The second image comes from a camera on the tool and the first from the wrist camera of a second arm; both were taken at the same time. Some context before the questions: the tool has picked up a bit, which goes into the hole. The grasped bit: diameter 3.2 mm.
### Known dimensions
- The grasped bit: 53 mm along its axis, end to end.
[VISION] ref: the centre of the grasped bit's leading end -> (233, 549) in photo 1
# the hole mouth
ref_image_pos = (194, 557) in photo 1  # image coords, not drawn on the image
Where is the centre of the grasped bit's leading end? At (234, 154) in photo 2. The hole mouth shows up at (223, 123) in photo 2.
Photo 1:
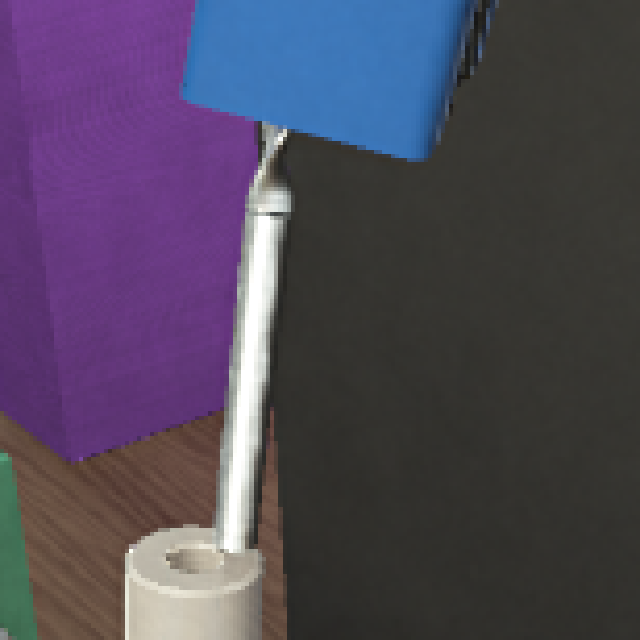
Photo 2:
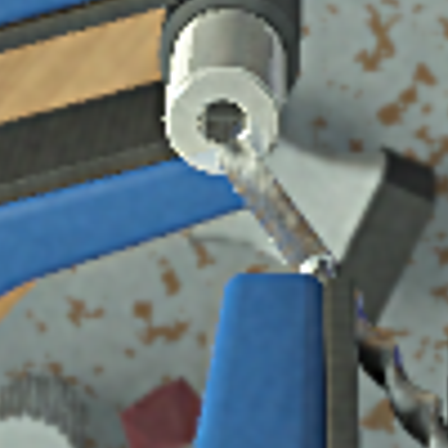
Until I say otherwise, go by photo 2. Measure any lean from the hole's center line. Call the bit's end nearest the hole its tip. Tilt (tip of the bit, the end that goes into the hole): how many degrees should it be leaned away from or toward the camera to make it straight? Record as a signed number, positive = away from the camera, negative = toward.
-2°
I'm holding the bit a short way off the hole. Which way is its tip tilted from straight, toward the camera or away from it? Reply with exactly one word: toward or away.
away
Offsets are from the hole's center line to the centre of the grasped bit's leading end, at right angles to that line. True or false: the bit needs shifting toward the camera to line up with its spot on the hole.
True
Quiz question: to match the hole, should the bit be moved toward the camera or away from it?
Toward it
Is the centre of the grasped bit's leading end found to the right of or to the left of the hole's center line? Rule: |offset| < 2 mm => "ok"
ok
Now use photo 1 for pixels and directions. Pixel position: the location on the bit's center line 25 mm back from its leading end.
(270, 191)
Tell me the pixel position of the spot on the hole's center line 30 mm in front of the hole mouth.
(206, 146)
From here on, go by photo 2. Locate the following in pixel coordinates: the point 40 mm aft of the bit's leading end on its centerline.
(395, 377)
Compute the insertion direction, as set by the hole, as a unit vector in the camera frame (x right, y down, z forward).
[0.02, -0.44, 0.90]
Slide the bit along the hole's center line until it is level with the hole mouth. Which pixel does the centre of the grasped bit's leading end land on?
(234, 152)
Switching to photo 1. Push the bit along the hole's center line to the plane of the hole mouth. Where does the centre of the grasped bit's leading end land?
(233, 556)
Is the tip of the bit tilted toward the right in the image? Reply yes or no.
no
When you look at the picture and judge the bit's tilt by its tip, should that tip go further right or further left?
The tip should go further right.
